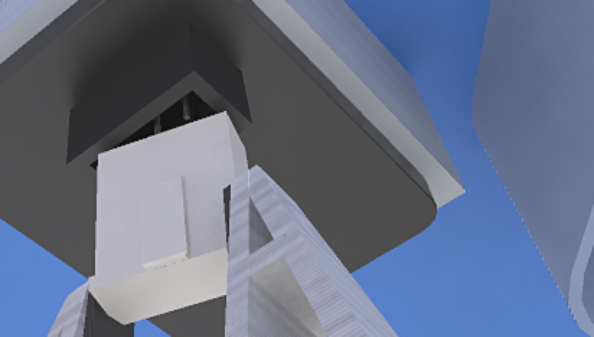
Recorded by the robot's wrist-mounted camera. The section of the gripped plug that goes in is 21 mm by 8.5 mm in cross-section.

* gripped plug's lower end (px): (171, 150)
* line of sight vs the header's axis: 40°
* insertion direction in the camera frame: [-0.06, -0.57, 0.82]
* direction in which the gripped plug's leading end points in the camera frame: [-0.05, -0.61, 0.79]
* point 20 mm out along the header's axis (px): (164, 239)
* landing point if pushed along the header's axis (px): (171, 145)
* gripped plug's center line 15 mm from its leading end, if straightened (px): (177, 219)
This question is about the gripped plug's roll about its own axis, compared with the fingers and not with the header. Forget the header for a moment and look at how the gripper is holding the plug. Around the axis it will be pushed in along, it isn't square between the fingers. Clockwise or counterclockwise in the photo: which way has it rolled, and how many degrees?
clockwise, 18 degrees
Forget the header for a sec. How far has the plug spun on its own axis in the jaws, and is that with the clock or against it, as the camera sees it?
18 degrees with the clock
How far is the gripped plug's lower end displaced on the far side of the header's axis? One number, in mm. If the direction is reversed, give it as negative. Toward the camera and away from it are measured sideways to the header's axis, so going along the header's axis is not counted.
+0.4
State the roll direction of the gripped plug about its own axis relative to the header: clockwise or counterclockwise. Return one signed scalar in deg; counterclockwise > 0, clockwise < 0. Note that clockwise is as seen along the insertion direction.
-19
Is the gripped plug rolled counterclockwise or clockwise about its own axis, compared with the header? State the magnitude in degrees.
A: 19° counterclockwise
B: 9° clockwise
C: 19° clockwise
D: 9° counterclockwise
C
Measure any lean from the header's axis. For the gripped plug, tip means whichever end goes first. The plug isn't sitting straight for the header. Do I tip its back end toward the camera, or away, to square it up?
Toward
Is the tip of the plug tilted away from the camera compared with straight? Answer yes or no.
no
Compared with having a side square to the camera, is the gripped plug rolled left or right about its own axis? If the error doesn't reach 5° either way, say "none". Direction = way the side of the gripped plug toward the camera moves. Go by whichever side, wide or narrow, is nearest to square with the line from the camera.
left
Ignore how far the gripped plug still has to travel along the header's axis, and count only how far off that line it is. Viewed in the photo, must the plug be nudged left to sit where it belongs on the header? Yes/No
Yes
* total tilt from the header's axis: 3°
